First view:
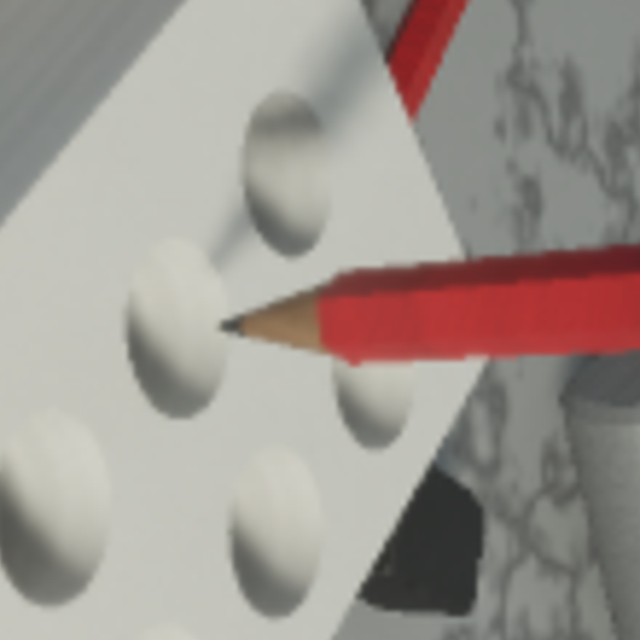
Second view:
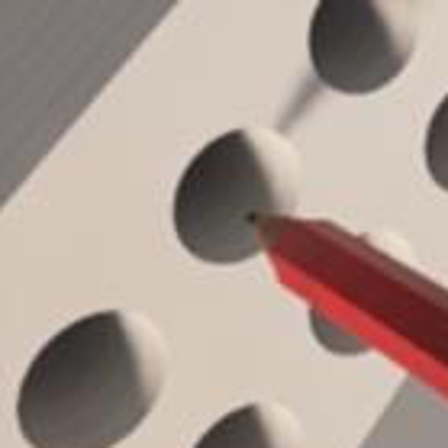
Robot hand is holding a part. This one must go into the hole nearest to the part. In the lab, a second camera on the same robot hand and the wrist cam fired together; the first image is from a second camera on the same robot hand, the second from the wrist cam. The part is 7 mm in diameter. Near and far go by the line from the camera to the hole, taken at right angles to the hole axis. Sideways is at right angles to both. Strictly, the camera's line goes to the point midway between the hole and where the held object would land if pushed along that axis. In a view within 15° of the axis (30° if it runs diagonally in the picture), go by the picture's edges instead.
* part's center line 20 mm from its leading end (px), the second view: (346, 278)
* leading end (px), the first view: (220, 326)
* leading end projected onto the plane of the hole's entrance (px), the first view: (163, 329)
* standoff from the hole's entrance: 5.4 mm
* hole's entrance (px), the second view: (239, 195)
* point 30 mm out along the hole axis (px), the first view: (526, 315)
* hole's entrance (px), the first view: (179, 329)
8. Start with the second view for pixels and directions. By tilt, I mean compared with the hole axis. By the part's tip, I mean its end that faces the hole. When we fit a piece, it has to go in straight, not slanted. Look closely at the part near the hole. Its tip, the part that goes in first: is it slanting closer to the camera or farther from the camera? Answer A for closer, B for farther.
B
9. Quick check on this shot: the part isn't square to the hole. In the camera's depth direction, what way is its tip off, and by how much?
Away from the camera, 6°
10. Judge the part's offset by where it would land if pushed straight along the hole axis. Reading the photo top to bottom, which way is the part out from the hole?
Toward the bottom
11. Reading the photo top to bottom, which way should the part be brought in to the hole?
Toward the top
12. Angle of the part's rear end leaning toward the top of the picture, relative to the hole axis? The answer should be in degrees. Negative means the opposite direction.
-3
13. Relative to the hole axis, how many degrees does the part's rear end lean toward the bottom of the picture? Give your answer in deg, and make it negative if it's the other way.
+3
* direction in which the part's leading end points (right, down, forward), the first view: [-0.70, 0.08, 0.71]
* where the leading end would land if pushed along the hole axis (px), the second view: (220, 203)
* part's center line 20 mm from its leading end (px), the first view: (436, 311)
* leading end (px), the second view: (249, 216)
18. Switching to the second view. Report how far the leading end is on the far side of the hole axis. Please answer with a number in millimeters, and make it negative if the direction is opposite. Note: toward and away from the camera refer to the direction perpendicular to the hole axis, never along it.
-1.6
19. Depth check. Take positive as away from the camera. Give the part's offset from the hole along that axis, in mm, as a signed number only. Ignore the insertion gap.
-1.6
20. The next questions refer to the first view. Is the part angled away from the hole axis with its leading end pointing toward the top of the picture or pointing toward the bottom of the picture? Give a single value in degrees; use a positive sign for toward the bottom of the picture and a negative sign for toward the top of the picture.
+1
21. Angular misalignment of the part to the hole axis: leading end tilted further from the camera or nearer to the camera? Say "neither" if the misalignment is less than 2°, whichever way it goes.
further
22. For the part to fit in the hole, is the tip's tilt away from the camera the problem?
Yes
